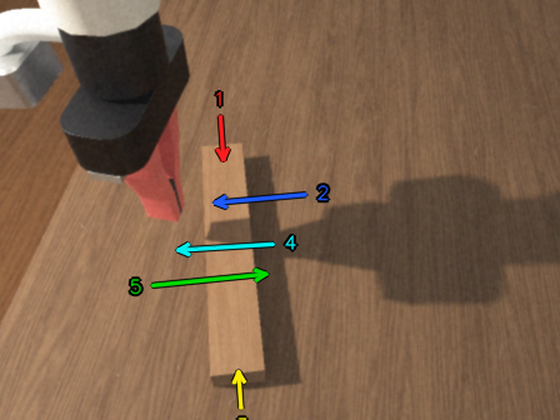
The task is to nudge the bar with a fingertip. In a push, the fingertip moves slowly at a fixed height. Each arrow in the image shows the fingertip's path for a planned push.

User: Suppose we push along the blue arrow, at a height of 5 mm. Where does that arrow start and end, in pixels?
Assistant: From (305, 194) to (215, 202)

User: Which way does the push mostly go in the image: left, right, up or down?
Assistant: left

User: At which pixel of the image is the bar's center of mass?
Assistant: (229, 249)

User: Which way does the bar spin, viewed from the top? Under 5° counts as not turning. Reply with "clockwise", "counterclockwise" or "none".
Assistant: counterclockwise
